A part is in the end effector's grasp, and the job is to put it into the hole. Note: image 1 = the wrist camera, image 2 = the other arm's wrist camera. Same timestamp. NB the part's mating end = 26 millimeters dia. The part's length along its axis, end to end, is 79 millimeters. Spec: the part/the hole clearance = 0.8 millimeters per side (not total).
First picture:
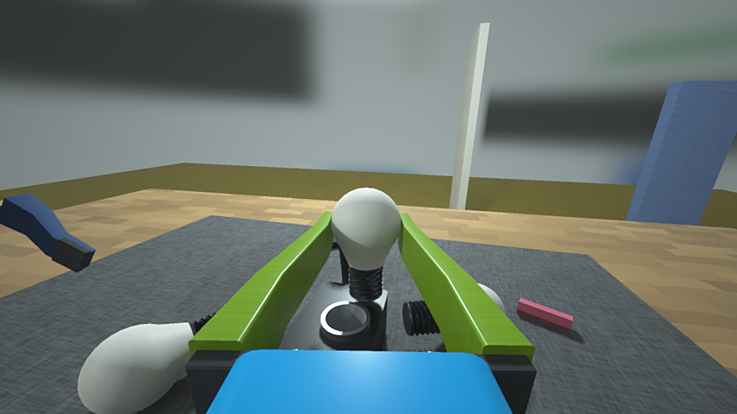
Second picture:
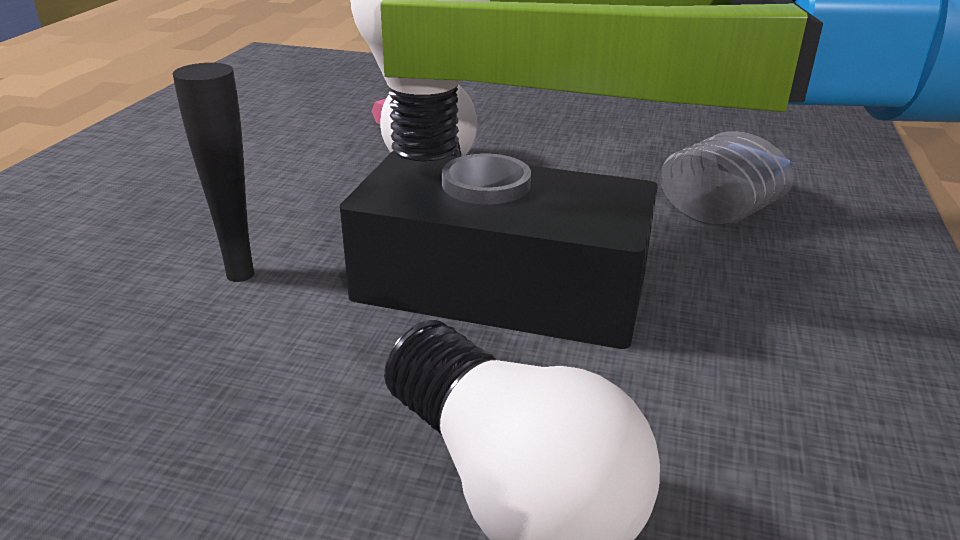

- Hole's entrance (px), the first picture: (345, 316)
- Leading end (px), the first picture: (366, 292)
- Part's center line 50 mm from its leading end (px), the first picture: (366, 230)
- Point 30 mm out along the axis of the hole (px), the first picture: (345, 277)
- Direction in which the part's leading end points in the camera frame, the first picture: [-0.01, 0.95, 0.30]
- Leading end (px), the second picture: (425, 148)
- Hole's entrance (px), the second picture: (486, 171)
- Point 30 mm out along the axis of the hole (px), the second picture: (487, 92)
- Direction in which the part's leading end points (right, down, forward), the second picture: [-0.01, 0.84, 0.54]
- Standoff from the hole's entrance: 3 mm
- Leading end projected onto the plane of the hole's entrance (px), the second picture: (425, 155)
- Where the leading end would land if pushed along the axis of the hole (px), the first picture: (365, 295)

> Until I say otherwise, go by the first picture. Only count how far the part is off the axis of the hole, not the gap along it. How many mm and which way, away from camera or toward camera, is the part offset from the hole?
23 mm away from the camera.

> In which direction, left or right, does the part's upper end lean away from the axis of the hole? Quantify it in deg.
Left, 1°

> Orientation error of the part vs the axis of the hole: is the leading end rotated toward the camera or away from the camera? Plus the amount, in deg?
0°

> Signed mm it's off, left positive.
-14 mm

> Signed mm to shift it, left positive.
14 mm

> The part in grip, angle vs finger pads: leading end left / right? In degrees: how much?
Right, 1°
